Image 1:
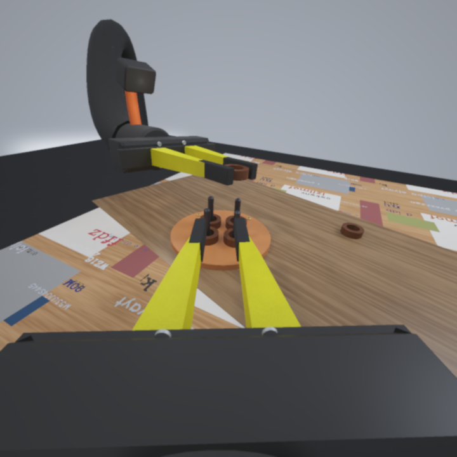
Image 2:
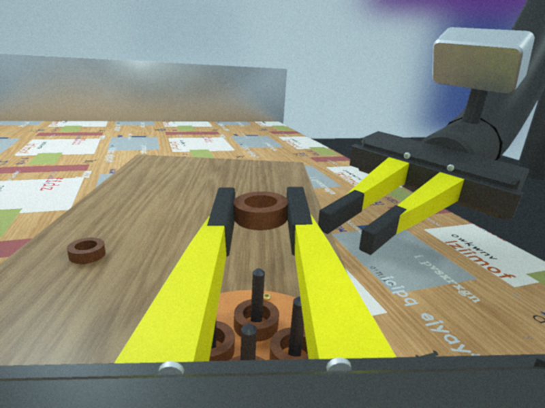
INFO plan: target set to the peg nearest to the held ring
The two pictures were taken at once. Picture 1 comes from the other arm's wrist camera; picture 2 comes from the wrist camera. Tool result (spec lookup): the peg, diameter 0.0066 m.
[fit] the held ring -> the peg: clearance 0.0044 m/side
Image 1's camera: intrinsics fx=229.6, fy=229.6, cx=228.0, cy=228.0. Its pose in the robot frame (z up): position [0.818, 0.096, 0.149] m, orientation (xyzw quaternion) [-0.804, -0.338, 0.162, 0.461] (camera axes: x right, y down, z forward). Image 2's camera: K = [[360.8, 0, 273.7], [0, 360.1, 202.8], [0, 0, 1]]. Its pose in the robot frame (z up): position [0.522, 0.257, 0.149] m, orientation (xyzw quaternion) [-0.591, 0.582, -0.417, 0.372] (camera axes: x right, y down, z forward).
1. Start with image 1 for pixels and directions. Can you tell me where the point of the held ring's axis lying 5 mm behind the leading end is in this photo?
[235, 171]

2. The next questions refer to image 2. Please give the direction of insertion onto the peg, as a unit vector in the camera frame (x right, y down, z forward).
[-0.06, 0.92, 0.38]

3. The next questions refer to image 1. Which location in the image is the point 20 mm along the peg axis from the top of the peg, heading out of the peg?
[238, 192]

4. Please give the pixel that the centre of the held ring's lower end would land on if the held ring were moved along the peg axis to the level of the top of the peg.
[232, 208]

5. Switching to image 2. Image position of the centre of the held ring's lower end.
[261, 218]

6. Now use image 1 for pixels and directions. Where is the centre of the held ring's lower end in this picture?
[234, 176]

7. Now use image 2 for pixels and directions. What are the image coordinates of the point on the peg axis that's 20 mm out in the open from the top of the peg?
[260, 236]

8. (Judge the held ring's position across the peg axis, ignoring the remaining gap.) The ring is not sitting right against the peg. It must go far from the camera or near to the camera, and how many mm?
Far from the camera, by 7 mm.

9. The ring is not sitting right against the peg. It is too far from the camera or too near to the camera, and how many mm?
Too near to the camera, by 7 mm.

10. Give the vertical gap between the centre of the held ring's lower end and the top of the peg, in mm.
33

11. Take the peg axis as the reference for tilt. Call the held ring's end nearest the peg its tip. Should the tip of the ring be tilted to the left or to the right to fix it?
The tip should be tilted to the left.

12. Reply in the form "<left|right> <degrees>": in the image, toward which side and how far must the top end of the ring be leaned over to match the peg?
right 3.3

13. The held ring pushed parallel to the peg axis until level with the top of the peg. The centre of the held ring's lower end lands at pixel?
[258, 277]

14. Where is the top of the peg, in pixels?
[258, 270]

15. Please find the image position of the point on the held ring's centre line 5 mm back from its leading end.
[260, 208]

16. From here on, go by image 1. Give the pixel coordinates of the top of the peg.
[237, 211]
